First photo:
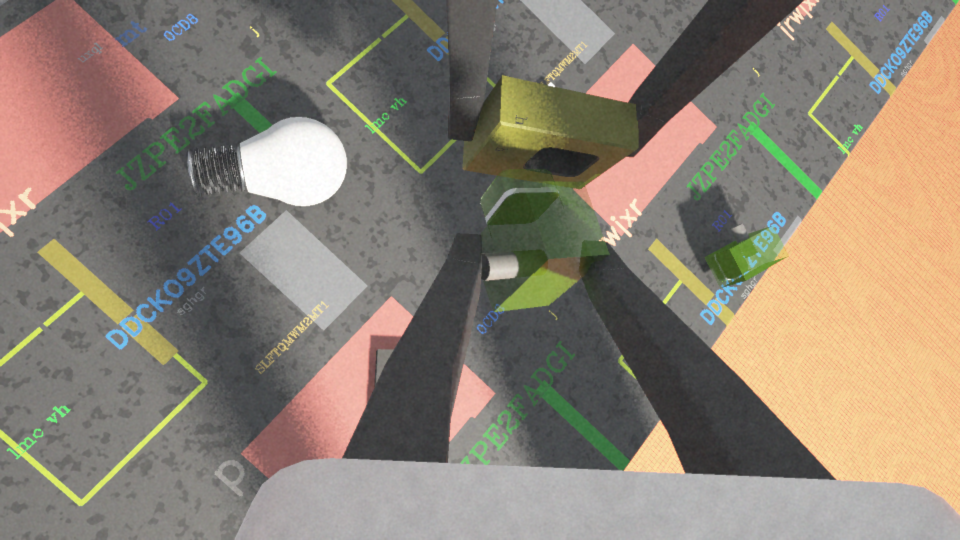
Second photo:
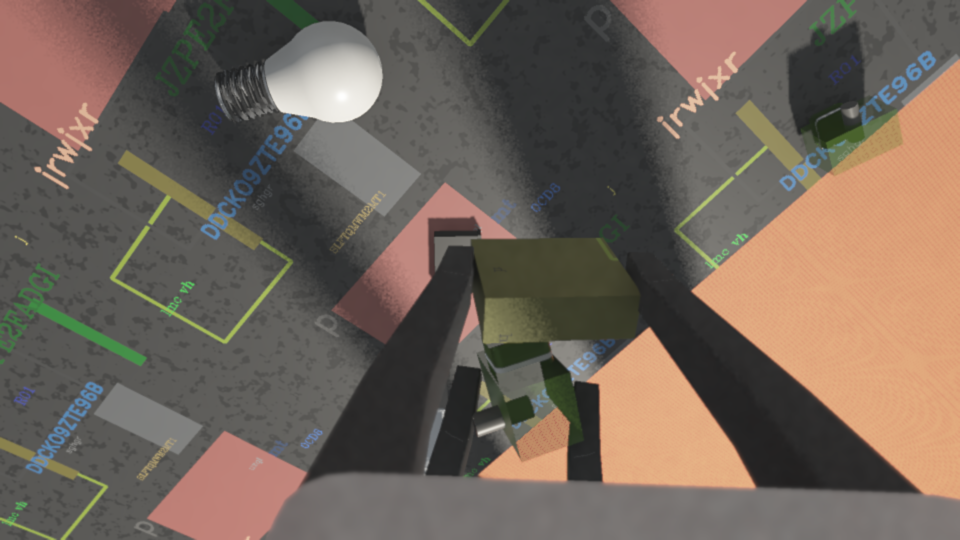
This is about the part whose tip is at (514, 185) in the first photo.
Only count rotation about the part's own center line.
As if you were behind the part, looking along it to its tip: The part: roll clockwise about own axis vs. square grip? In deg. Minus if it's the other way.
21.6
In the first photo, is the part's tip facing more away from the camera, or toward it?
away
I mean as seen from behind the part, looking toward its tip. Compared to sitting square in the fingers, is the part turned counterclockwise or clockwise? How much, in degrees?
clockwise, 21.6°
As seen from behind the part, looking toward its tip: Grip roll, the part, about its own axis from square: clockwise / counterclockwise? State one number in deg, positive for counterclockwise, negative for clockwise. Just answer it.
-21.6
